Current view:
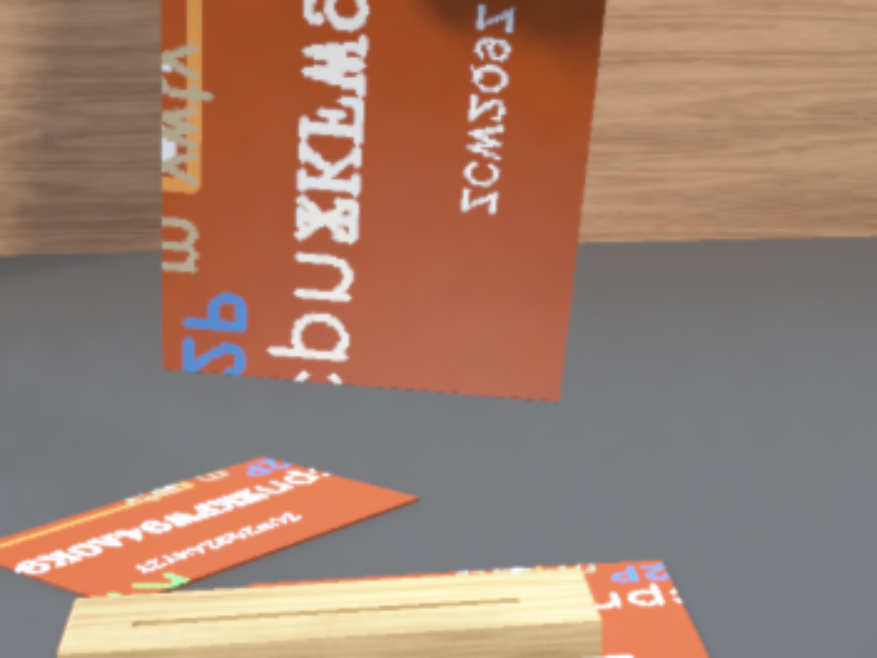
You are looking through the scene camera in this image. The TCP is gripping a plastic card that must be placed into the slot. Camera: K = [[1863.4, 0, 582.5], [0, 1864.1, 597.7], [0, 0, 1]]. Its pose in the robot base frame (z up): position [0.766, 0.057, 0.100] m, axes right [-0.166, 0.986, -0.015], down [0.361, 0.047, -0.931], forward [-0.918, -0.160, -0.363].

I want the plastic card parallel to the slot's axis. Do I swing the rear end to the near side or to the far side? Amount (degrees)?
11 deg to the far side
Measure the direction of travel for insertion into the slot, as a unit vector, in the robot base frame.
[0.00, 0.00, -1.00]
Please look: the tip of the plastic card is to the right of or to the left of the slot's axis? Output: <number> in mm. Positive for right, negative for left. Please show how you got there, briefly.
Lower end at (363, 385), slot at (328, 611)
Gap along the axis ≈ 32.9 mm
Pushed straight in, it lands at (376, 608)
Its miss has a component of 48.4 px right
Scale that way ≈ 7.04 px/mm
Offset = 48.4 / 7.04 = 6.9 mm
=> 6.9
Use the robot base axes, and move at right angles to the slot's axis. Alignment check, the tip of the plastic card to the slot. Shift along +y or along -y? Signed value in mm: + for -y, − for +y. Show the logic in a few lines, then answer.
Move right ≈ -6.9 mm, along [-0.30, 0.95, 0.00]
Move to the far side ≈ 0.0 mm, along [-0.95, -0.30, 0.00]
y: -6.9 × 0.95 + 0.0 × -0.3 = -6.6 mm
=> 6.6
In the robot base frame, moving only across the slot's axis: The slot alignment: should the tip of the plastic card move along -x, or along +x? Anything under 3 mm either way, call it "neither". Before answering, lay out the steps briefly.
Move right ≈ -6.9 mm, along [-0.30, 0.95, 0.00]
Move to the far side ≈ 0.0 mm, along [-0.95, -0.30, 0.00]
x: -6.9 × -0.3 + 0.0 × -0.95 = 2.1 mm
=> neither
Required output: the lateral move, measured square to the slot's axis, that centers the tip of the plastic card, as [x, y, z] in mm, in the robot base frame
[2.1, -6.5, 0.0]
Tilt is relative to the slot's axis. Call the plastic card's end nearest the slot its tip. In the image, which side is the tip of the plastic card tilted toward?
Left
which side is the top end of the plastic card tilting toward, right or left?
right
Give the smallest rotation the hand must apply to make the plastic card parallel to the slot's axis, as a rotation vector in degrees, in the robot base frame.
[9, -9, 0]
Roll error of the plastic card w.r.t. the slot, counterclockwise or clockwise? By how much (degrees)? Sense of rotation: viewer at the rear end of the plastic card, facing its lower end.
4 deg clockwise
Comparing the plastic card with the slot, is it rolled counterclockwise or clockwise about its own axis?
Clockwise
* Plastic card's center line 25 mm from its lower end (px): (373, 210)
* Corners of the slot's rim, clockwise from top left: (135, 621), (516, 597), (517, 602), (133, 626)
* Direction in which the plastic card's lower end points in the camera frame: [-0.11, 0.85, 0.52]
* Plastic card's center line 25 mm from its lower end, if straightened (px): (352, 200)
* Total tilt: 12 deg
